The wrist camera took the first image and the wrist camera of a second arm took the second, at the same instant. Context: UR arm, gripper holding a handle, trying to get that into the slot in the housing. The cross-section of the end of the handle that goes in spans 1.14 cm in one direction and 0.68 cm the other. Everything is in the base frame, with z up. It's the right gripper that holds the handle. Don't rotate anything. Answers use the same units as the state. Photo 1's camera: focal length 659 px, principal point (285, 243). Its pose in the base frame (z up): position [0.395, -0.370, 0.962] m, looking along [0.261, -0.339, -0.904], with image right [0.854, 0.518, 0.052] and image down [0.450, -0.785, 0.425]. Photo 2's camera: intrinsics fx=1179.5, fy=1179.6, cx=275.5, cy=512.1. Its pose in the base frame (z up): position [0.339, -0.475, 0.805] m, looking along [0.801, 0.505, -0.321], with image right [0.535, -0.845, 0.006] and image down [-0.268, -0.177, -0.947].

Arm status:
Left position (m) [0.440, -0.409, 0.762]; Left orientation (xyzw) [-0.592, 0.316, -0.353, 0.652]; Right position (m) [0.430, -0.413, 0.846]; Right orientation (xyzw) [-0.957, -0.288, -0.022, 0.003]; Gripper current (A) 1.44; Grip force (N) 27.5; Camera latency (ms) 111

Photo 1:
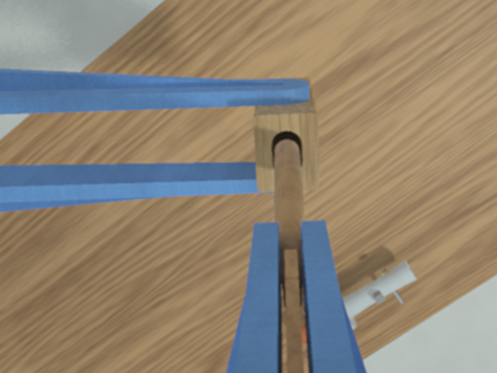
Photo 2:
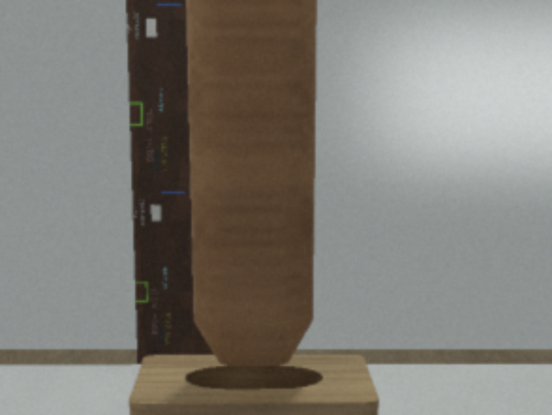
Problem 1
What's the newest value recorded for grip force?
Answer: 27.5 N
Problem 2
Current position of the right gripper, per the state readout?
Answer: [0.430, -0.413, 0.846]
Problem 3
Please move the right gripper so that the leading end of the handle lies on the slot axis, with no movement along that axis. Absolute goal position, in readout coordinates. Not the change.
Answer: [0.430, -0.413, 0.846]
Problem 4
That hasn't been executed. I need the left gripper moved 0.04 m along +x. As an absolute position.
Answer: [0.480, -0.409, 0.762]
